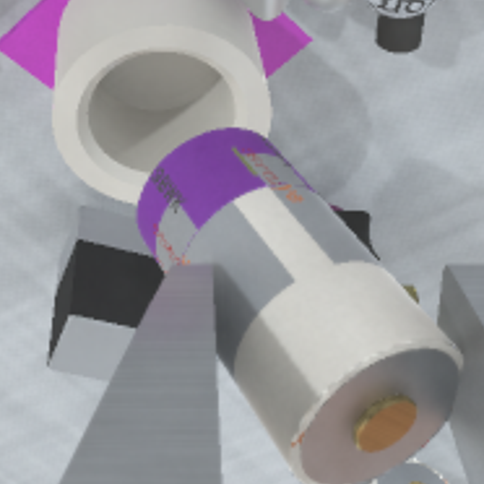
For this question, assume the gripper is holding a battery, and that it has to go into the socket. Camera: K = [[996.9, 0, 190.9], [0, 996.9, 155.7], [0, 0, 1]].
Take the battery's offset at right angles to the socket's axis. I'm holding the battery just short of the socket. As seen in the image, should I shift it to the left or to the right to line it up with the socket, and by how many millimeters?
To the left, 6.8 mm
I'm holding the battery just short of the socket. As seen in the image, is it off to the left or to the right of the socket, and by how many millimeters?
To the right, 6.8 mm
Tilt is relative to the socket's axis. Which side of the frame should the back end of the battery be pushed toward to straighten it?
Left
